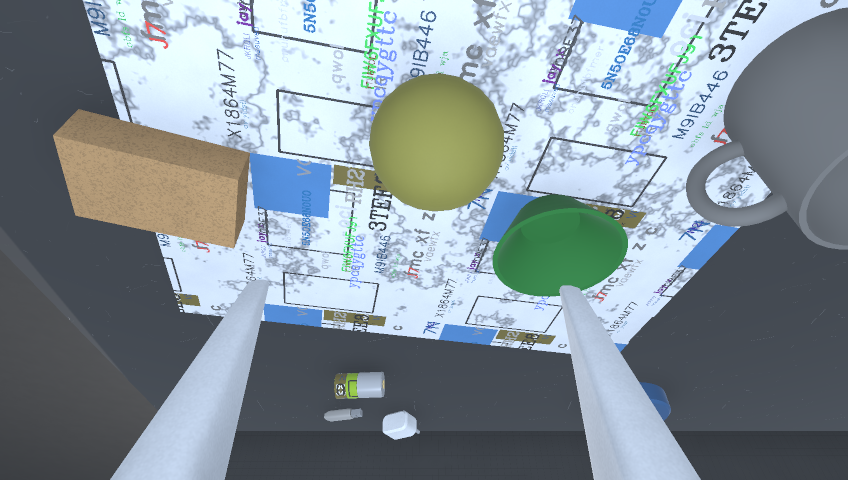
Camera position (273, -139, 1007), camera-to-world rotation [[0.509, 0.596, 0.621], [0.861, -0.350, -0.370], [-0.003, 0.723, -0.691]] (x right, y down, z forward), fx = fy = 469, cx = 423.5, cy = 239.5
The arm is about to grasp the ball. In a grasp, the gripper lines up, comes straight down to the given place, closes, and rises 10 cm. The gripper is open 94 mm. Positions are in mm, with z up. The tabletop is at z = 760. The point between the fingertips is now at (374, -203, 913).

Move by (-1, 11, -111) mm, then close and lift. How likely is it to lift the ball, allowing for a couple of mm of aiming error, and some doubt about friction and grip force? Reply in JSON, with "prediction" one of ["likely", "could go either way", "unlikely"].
{"prediction": "unlikely"}

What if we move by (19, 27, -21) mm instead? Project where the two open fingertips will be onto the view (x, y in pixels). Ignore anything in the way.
(377, 240) and (638, 245)

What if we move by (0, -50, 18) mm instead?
(145, 372) and (426, 377)

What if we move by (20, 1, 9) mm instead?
(308, 335) and (587, 339)
